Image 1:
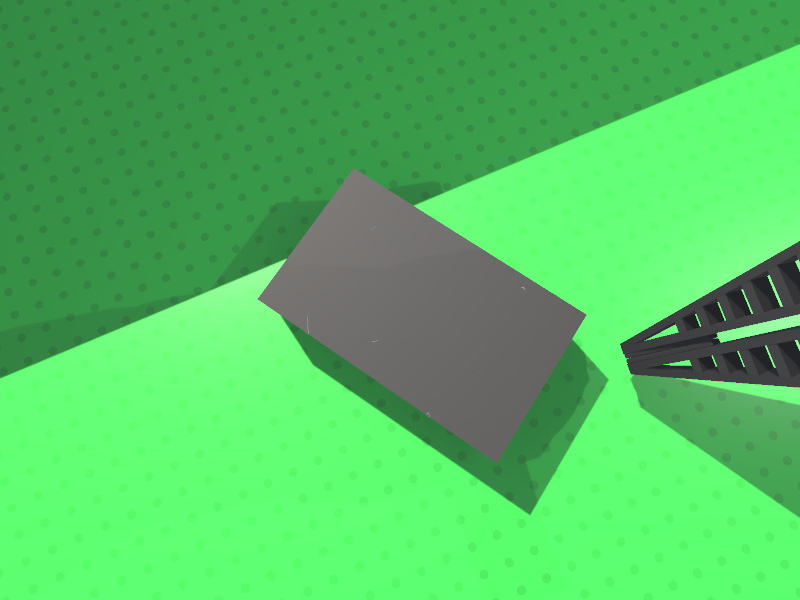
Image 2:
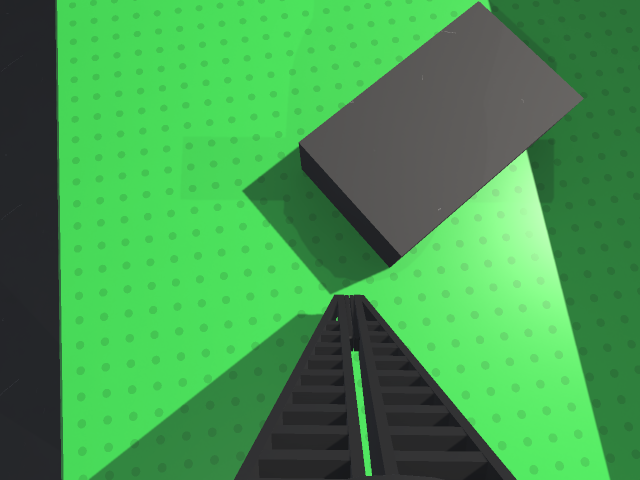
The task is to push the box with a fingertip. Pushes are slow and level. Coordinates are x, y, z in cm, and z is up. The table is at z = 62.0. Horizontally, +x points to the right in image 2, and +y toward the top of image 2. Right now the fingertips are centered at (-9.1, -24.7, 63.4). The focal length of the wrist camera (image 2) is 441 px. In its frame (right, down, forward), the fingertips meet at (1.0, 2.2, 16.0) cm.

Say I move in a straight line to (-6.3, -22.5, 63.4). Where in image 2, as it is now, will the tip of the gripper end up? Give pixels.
(422, 240)

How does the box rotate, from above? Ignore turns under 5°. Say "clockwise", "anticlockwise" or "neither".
anticlockwise
